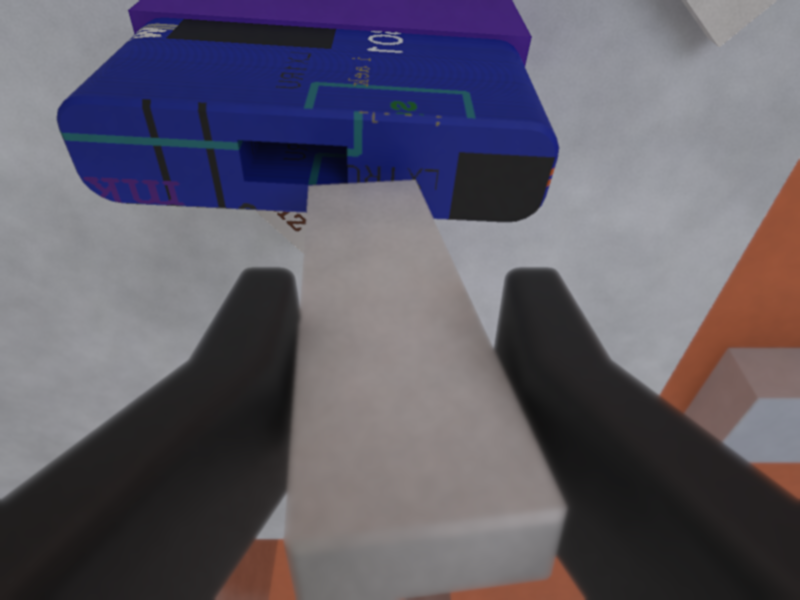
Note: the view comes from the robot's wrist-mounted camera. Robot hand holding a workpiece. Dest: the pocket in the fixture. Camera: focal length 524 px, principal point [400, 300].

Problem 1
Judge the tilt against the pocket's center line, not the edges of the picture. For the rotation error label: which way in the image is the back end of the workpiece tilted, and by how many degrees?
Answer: Right, 3.8°

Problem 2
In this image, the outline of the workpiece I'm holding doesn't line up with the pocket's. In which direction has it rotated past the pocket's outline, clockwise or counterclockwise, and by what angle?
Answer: Counterclockwise, 3.6°.

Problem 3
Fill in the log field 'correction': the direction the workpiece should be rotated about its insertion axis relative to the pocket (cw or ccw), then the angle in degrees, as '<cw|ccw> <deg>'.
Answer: cw 3.6

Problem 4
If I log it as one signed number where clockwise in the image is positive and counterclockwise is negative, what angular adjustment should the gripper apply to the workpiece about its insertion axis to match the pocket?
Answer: 3.6°

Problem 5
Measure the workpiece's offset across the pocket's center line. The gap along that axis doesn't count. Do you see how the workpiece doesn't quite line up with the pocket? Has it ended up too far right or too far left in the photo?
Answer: It's ended up too far right.

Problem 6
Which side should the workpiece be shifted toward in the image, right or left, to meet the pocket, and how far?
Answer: Left, 16.5 mm

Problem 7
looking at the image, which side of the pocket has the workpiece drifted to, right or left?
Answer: right

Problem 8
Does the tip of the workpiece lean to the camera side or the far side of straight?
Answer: It leans to the far side, by 14.1°.

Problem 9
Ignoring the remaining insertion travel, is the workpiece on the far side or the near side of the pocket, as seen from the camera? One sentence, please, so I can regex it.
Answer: It is on the far side.

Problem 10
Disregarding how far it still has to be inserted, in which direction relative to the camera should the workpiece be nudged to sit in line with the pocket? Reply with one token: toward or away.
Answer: toward

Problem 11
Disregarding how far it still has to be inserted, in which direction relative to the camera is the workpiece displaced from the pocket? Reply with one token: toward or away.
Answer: away
